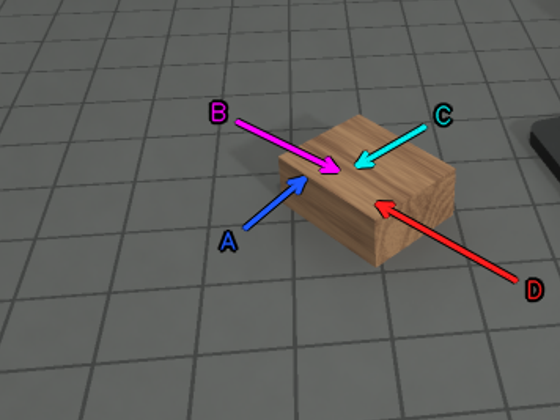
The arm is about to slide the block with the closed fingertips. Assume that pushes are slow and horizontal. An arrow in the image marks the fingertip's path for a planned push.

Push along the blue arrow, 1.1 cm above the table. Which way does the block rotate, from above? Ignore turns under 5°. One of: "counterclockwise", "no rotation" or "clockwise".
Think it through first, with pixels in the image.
The push goes from (245, 227) to (303, 179).
In the image, it goes mostly right.
The center of mass is at (366, 186).
The push's line passes above the center of mass.
Pushing right, above the center of mass, turns it clockwise.
Answer: clockwise
